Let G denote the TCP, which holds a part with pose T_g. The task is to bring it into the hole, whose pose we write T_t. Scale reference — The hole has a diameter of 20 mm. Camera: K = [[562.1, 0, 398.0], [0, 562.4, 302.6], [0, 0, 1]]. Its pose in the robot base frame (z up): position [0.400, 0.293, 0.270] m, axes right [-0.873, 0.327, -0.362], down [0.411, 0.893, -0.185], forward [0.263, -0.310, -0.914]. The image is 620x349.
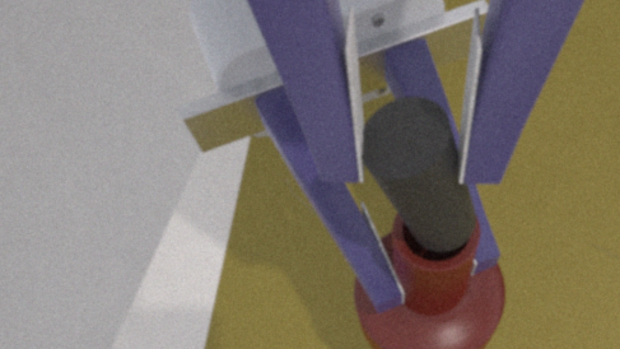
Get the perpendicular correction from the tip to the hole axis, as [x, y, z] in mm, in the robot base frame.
[2.1, 0.2, 0.8]

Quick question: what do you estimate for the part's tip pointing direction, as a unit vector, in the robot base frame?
[0.12, 0.10, -0.99]

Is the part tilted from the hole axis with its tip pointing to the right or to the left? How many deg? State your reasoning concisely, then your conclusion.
Tip at (443, 221)
30 mm back along its center line: (417, 165)
If it were straight, that would be at (452, 163)
The difference has a component of 34.6 px to the left
At about 4.24 px/mm, that's 34.6 / 4.24 = 8.2 mm
Its rear end leans asin(8.2 / 30) = 16° that way, so its tip points to the right
So: 16° right

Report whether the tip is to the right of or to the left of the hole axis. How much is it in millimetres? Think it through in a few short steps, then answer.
Tip at (443, 221), hole at (436, 229)
Gap along the axis ≈ 3.3 mm
Pushed straight in, it lands at (443, 227)
Its miss has a component of 6.5 px to the right
Scale that way ≈ 3.45 px/mm
Offset = 6.5 / 3.45 = 1.9 mm
So: 1.9 mm right

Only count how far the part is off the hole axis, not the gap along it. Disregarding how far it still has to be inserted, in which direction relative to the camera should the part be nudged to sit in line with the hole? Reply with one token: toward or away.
toward

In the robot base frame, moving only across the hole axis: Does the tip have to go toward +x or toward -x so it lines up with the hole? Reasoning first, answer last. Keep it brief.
Move to the right ≈ -1.9 mm, along [-0.83, 0.45, -0.33]
Move away from the viewer ≈ -1.2 mm, along [-0.42, -0.89, -0.17]
x: -1.9 × -0.83 + -1.2 × -0.42 = 2.1 mm
So: +x
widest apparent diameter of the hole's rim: 69 px
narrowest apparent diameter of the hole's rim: 62 px
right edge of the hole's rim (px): (470, 233)
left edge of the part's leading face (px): (412, 222)
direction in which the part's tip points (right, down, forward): [0.29, 0.32, 0.90]
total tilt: 16°
